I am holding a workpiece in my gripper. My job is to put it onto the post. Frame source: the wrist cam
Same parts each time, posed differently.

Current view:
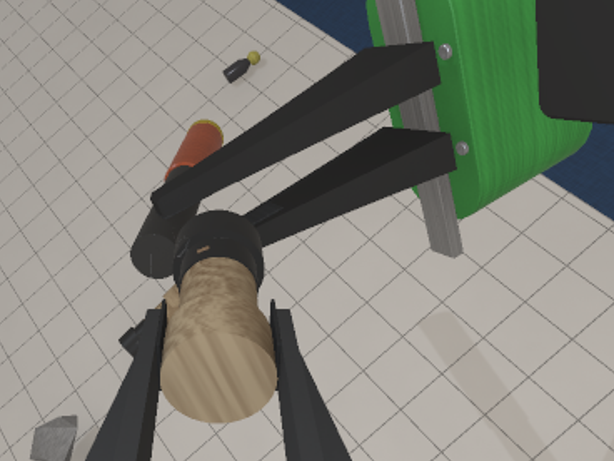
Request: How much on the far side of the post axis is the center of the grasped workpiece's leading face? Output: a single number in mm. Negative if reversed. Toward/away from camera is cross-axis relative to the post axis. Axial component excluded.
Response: -11.3
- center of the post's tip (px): (155, 257)

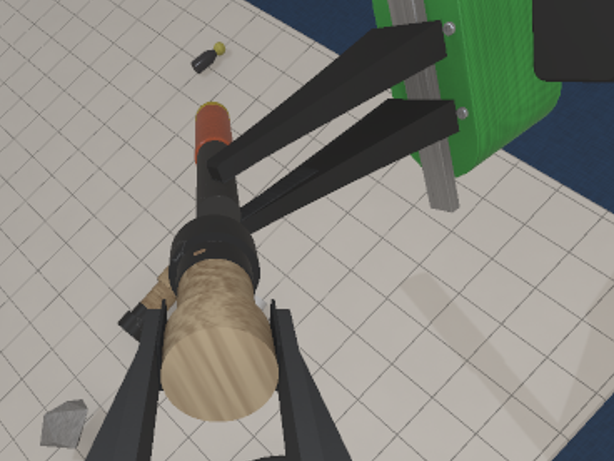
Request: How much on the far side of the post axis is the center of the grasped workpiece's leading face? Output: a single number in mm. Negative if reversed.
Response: -1.7
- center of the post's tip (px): (218, 216)

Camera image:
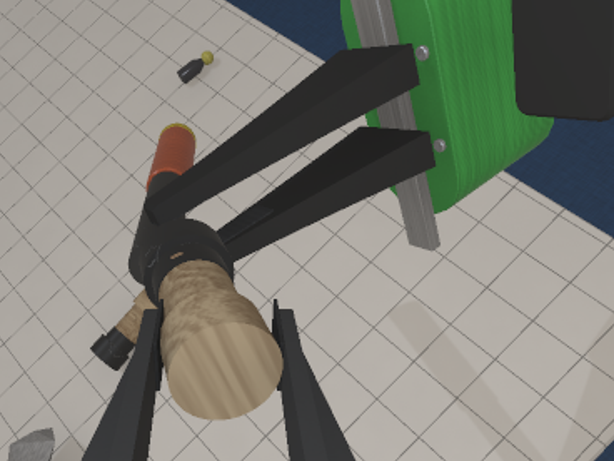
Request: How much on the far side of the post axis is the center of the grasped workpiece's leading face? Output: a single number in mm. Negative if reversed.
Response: -5.8
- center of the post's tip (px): (153, 266)

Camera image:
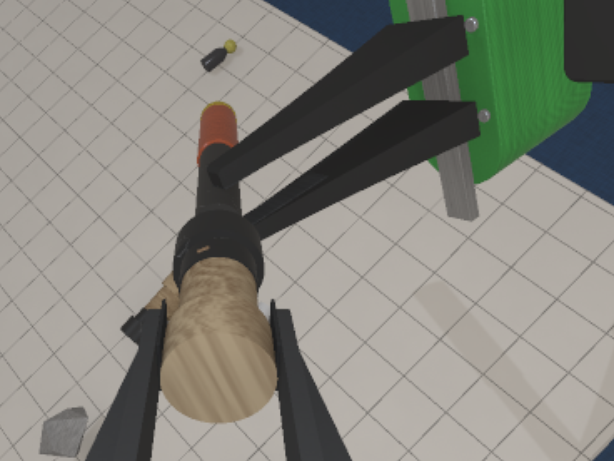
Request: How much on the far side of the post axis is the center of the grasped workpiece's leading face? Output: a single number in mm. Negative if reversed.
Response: 0.0
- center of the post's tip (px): (218, 226)

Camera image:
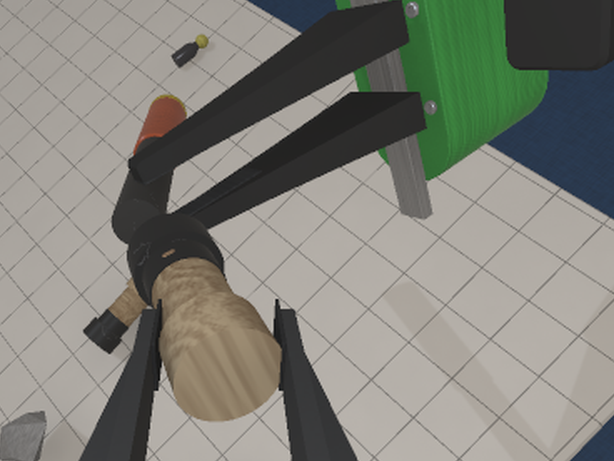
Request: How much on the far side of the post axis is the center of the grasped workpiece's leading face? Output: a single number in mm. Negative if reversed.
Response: 3.2
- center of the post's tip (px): (137, 223)

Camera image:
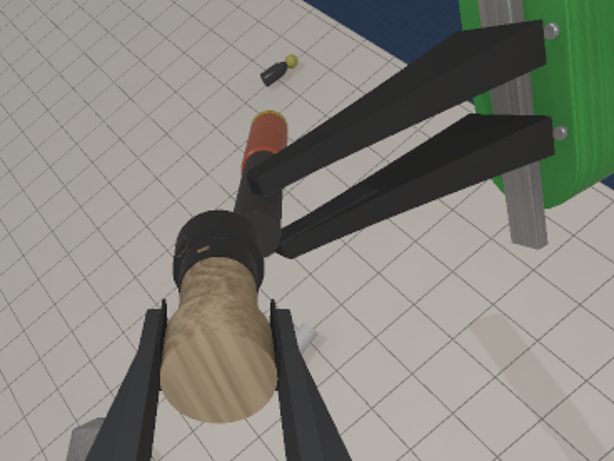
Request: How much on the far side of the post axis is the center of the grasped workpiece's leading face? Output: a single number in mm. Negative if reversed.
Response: 5.4
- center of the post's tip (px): (254, 236)

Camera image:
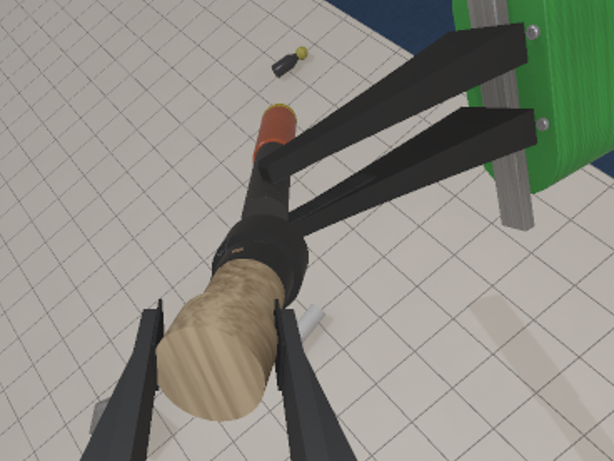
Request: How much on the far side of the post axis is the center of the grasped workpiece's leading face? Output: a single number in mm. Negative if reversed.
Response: -0.5
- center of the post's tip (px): (264, 218)

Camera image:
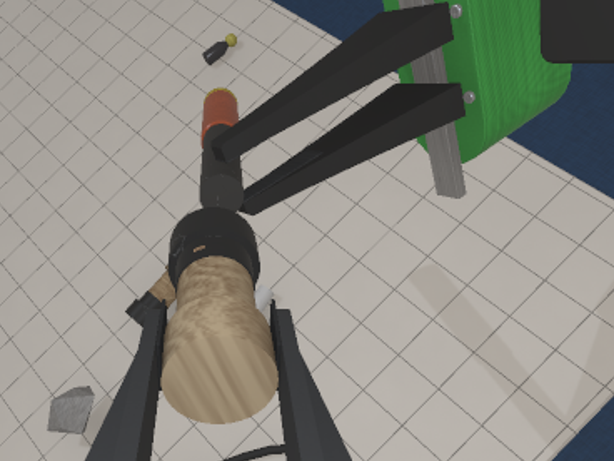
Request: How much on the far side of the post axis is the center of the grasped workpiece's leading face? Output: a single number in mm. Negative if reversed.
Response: 1.2
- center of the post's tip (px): (221, 196)
